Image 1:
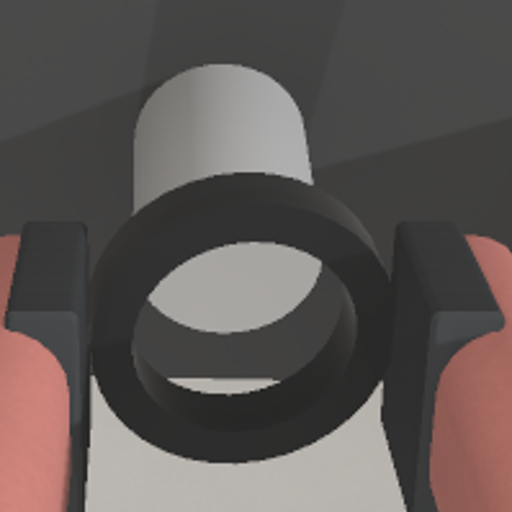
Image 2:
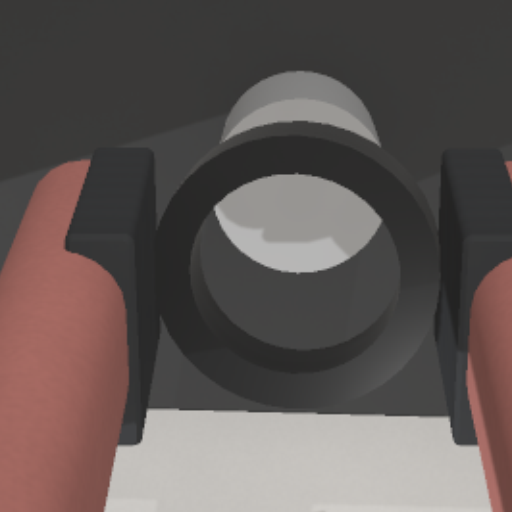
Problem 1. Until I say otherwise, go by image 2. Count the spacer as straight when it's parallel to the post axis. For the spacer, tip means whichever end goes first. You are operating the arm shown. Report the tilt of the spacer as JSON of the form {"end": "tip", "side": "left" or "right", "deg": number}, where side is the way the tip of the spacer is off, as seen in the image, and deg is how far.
{"end": "tip", "side": "right", "deg": 5.9}

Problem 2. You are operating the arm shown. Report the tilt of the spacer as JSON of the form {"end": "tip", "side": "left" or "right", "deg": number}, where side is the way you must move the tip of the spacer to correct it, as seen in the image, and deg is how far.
{"end": "tip", "side": "left", "deg": 5.9}

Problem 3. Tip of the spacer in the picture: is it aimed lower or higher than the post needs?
higher

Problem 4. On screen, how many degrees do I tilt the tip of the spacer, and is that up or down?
4.2°, down

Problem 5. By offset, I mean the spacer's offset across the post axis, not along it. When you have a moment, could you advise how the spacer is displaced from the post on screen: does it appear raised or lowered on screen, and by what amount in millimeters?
Lowered, 4.6 mm

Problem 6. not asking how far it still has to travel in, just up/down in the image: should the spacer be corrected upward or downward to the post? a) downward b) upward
b
